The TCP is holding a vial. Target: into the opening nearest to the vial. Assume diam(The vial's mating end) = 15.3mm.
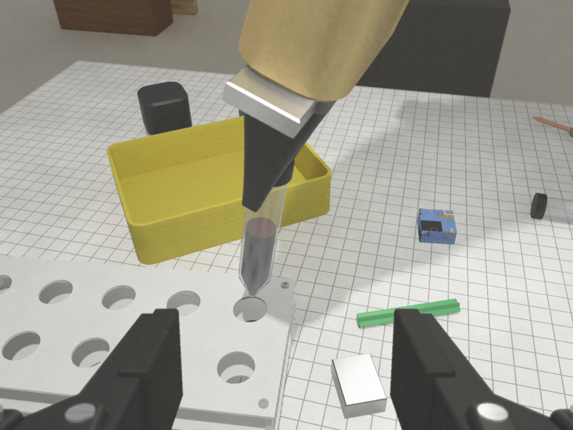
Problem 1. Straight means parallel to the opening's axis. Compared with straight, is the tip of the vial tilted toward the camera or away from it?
The tip is tilted 3.3° away from the camera.

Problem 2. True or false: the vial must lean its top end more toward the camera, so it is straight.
False

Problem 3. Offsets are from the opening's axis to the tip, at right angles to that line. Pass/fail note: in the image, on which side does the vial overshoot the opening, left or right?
Right

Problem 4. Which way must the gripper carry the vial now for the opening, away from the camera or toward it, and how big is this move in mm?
Away from the camera, 8.4 mm.

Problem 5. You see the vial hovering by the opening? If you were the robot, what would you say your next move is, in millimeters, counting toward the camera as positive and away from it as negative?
-8.4 mm

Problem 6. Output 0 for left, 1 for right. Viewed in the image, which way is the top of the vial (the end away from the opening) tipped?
1

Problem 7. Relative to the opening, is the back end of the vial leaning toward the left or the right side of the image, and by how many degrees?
Toward the right side, 8.3 degrees

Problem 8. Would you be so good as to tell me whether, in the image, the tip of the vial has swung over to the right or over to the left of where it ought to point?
It has swung 8.3° over to the left.
